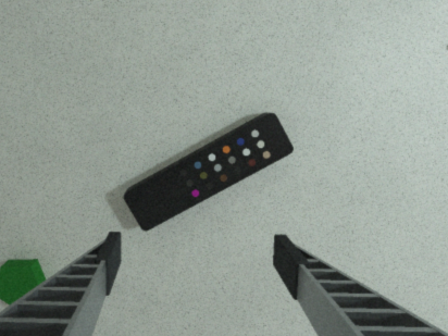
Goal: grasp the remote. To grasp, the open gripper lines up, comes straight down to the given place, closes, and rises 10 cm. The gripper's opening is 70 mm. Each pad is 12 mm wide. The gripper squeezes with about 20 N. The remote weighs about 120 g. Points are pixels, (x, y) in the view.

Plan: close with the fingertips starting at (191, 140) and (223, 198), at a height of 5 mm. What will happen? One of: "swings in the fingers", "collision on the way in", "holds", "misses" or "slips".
holds
